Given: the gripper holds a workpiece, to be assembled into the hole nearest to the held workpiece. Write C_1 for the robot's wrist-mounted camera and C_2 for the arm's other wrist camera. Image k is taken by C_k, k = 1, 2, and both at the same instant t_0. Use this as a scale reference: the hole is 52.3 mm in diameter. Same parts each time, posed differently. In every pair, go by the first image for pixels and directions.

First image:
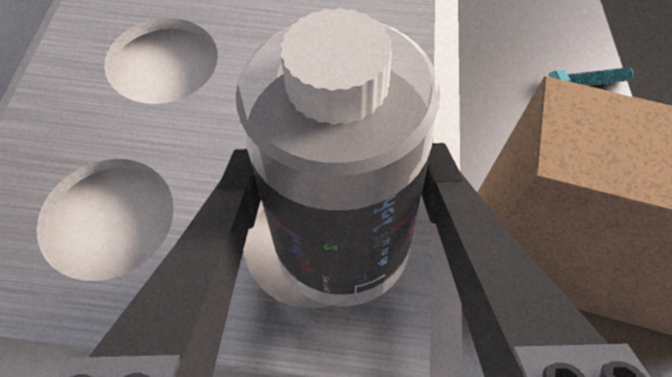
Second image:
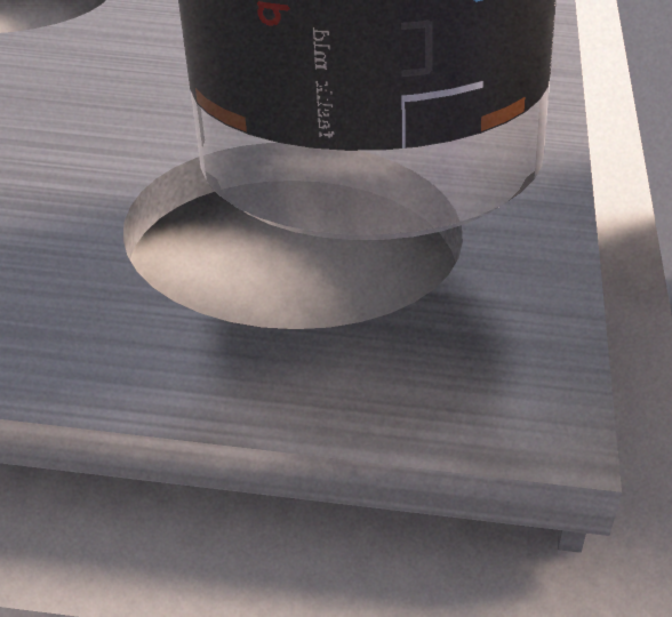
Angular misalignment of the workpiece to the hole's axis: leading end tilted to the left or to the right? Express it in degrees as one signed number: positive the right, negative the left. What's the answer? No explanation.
4
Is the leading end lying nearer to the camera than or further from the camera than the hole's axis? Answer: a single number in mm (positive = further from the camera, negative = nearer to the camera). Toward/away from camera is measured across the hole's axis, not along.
-5.5
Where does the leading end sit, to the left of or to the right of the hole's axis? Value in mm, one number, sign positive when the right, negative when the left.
11.8
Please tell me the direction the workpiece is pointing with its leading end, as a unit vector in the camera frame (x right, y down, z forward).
[0.04, 0.57, 0.82]

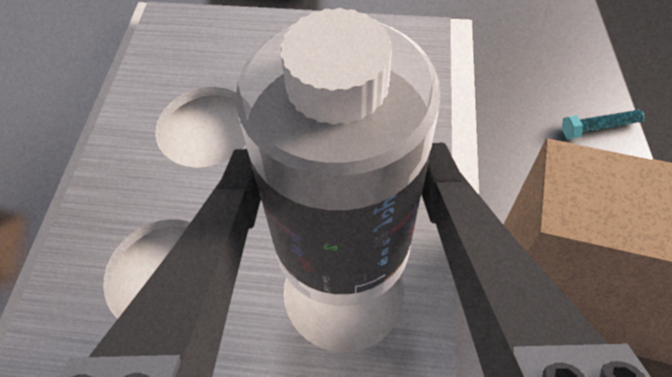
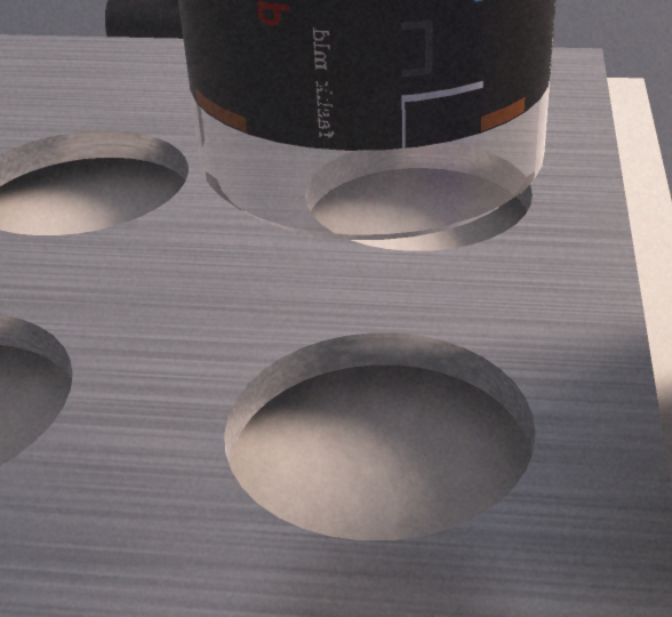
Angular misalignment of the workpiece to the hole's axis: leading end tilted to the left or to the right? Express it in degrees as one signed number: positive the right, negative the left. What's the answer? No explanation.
0
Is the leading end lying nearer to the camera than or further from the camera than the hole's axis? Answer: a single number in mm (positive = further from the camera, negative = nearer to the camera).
0.0
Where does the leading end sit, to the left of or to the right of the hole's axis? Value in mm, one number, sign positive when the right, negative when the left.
0.0
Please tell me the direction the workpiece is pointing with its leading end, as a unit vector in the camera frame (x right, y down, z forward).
[0.04, 0.57, 0.82]

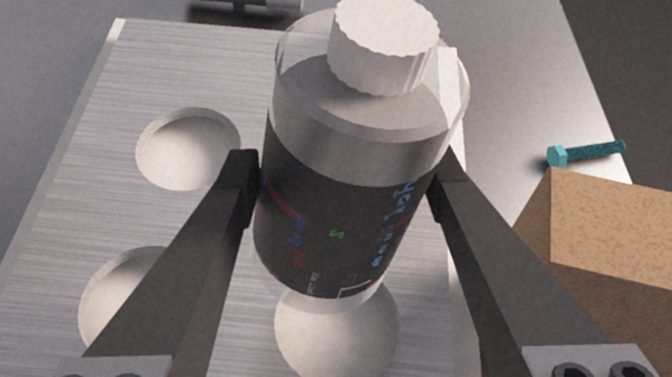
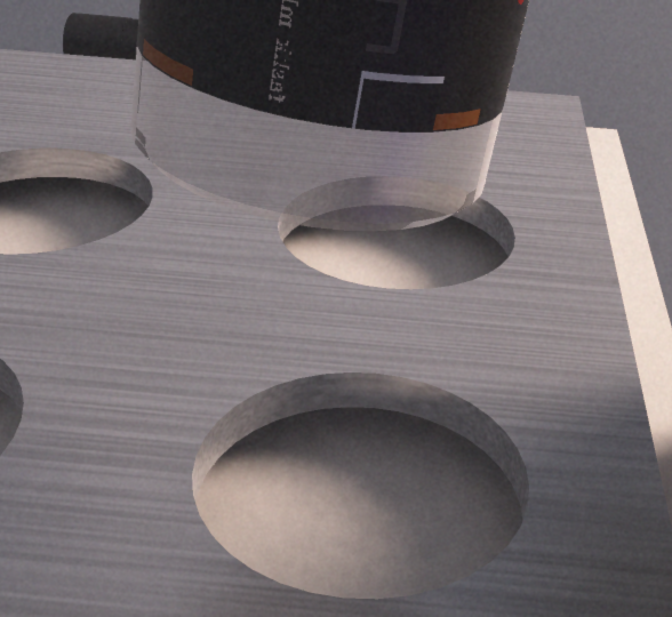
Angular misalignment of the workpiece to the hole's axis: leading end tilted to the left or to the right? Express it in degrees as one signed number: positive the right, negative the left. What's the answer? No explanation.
-7
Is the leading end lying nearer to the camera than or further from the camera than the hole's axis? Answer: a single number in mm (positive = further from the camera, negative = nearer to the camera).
6.4
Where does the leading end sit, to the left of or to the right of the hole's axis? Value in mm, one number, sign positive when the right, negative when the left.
-10.2
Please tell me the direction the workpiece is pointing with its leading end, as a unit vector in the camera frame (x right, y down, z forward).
[-0.16, 0.66, 0.73]
